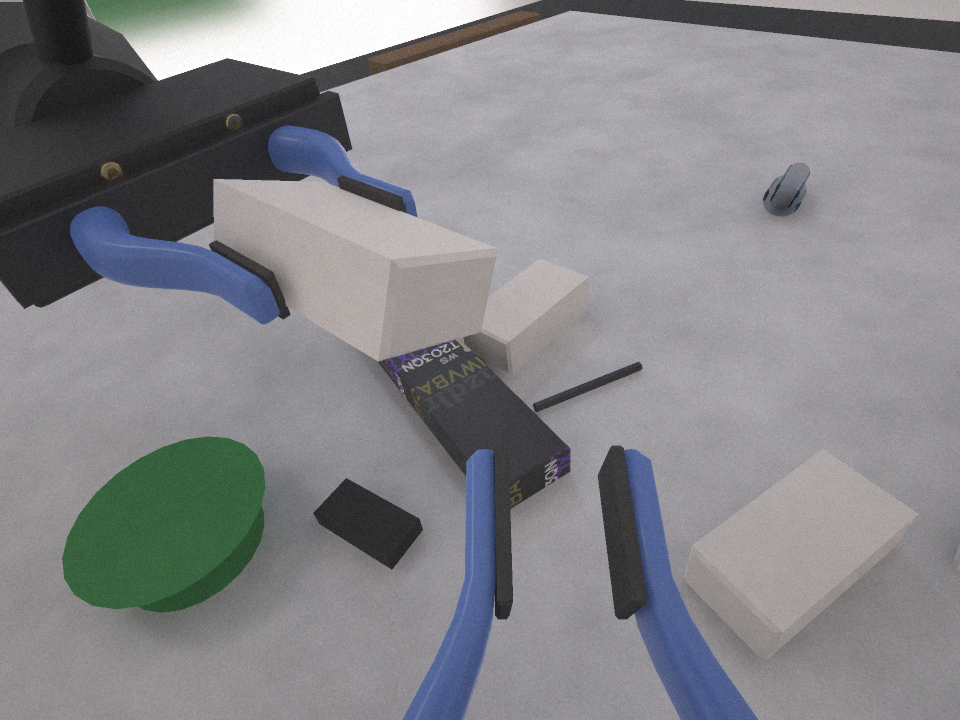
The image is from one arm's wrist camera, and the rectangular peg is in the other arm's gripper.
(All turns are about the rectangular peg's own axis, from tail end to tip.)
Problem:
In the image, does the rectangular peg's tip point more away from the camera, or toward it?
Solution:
toward

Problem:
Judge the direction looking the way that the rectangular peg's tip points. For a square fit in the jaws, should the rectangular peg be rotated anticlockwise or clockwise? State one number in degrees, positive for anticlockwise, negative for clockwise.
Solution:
-24

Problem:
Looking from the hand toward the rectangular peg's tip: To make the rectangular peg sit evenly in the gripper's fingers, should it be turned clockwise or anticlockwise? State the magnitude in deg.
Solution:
24° clockwise
